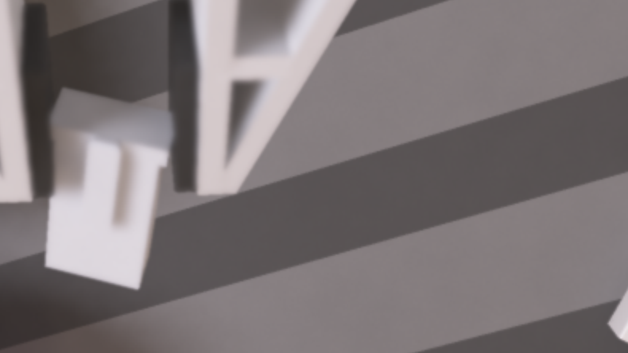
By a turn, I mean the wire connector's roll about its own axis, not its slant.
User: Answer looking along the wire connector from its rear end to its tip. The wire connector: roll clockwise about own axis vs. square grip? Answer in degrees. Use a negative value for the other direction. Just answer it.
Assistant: 15
